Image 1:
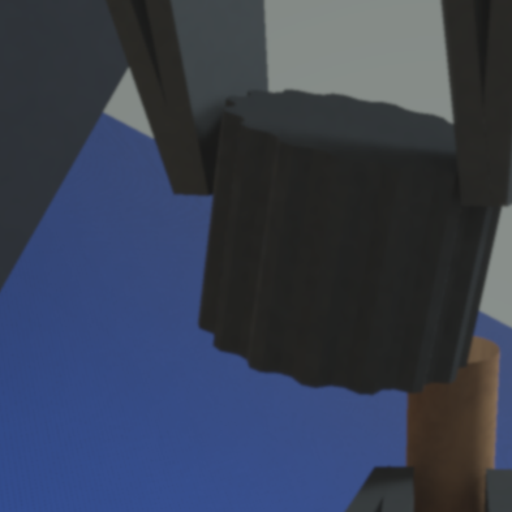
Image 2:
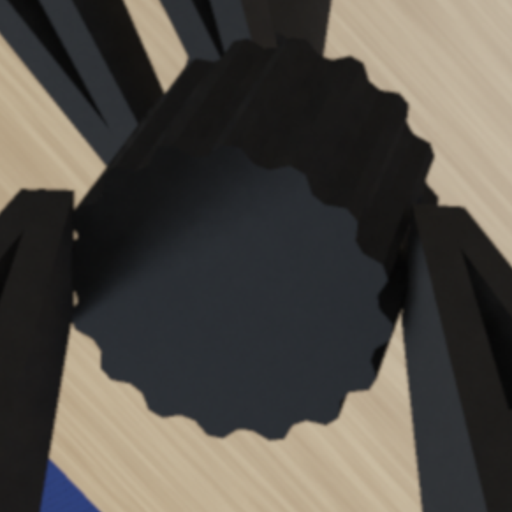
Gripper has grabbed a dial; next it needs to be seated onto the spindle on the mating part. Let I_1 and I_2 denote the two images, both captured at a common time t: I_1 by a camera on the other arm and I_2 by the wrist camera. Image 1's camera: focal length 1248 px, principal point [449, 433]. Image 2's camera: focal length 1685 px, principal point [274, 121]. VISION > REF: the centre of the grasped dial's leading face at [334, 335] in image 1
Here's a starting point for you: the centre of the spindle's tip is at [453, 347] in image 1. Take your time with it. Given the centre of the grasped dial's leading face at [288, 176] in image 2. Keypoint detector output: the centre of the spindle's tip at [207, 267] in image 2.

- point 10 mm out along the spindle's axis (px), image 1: [457, 229]
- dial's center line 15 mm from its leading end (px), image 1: [367, 145]
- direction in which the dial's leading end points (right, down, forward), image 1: [-0.19, 0.88, 0.42]
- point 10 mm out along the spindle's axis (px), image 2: [189, 341]
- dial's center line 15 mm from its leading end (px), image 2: [228, 287]
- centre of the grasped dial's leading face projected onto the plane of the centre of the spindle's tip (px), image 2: [291, 159]
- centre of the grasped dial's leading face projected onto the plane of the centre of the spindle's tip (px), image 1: [335, 368]
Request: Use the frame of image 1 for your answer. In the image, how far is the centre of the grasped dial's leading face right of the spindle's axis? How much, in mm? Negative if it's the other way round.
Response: -10
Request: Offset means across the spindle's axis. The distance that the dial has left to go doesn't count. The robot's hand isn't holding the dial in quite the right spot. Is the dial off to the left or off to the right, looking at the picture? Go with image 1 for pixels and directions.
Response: It's off to the left.
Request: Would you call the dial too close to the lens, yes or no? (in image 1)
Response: Yes
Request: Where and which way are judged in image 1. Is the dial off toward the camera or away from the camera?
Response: toward the camera
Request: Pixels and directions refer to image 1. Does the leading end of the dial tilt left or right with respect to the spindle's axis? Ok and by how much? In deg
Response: left, 9.5°
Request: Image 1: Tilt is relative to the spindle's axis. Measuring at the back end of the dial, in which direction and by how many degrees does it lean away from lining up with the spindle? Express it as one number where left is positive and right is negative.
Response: -9.5°
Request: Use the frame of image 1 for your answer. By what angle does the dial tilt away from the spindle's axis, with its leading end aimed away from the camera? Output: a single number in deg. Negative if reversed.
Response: 3.3
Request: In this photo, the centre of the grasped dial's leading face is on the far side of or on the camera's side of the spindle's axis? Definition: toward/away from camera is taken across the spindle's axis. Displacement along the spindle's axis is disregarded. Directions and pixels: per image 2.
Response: camera's side
